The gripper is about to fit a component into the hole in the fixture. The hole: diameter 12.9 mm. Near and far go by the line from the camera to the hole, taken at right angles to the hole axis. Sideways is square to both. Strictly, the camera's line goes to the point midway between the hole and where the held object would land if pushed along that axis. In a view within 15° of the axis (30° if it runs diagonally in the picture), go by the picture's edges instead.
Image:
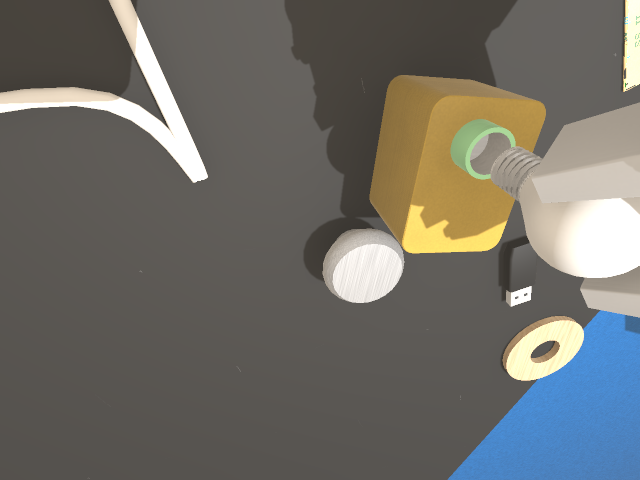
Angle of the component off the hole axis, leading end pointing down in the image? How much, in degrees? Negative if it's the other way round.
-2

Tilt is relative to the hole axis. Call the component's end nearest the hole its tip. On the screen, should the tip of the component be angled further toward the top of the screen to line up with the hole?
No

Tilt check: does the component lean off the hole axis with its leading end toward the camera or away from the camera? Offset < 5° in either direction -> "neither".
toward

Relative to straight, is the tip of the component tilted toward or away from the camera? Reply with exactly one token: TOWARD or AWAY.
TOWARD

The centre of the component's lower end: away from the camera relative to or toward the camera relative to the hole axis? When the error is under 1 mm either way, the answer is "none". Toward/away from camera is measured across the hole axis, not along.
none

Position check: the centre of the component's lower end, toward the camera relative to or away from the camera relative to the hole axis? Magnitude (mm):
toward, 0.2 mm
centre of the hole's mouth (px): (490, 154)
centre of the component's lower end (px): (507, 165)
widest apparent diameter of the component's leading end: 46 px
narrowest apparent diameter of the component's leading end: 27 px
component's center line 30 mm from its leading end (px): (600, 226)
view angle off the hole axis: 39°
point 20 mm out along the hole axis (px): (535, 180)
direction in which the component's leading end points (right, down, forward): [-0.32, -0.58, 0.75]
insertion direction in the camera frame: [-0.20, -0.51, 0.84]
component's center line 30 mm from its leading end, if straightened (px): (592, 215)
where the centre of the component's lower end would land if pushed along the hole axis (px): (489, 154)
